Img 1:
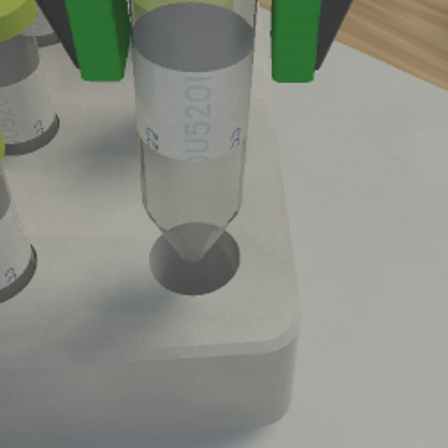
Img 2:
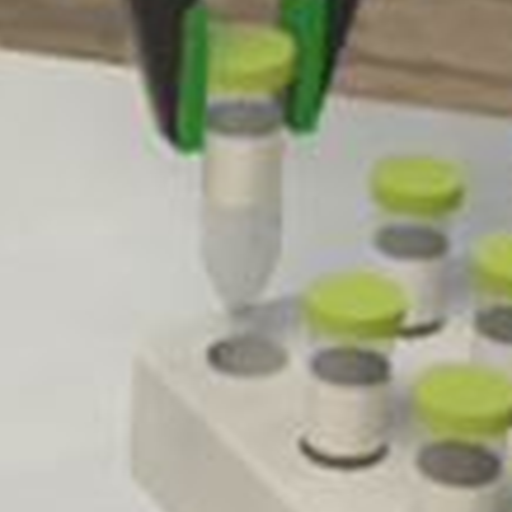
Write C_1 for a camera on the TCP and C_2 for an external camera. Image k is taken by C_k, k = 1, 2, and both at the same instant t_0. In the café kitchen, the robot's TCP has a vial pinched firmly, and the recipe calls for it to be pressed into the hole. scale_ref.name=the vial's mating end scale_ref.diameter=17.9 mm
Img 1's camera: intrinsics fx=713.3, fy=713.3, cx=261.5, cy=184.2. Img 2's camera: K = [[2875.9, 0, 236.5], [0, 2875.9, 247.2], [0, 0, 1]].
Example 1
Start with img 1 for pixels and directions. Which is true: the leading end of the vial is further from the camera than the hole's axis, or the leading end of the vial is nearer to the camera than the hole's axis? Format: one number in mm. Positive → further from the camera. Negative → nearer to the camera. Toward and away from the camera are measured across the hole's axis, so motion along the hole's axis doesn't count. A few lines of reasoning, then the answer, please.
Img 1: tip at [192, 253], hole at [194, 257]
Img 2: tip at [238, 313], hole at [247, 357]
Let g be the gap along the axis, d the offset away from img 1's camera, and s the offset to the right in img 1
s ≈ -0.5 mm
In img 1 it looks 0.8 mm out along the axis: 0.6 g + 0.8 d = 0.8
In img 2 it looks 9.7 mm out along the axis: 0.86 g - 0.42 d - 0.28 s = 9.7
Solving: g = 8.5 mm, d = -5.4 mm
Answer: -5.4
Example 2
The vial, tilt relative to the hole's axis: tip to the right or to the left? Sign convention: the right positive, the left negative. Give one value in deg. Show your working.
Tip at [192, 253]
50 mm back along its center line: [193, 36]
If it were straight, that would be at [174, 43]
The difference has a component of 19.6 px to the right
At about 6.93 px/mm, that's 19.6 / 6.93 = 2.8 mm
Its back end leans asin(2.8 / 50) = 3° that way, so its tip points to the left
Answer: -3
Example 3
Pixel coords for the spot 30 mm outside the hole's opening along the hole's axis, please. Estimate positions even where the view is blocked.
[186, 156]
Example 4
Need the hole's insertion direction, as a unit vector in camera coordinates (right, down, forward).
[-0.02, 0.68, 0.74]
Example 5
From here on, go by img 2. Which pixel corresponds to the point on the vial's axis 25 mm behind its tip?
[240, 219]
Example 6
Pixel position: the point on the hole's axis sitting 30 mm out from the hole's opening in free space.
[254, 240]
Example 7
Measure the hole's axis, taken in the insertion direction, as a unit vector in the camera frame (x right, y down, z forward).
[-0.05, 0.88, 0.47]
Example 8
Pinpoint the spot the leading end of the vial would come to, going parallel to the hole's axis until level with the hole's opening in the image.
[236, 346]
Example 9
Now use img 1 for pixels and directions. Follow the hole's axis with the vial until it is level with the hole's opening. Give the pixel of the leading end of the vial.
[194, 278]
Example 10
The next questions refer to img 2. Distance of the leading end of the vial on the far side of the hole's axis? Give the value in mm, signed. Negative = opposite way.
+4.7
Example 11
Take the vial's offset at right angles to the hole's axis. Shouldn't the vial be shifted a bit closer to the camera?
Yes
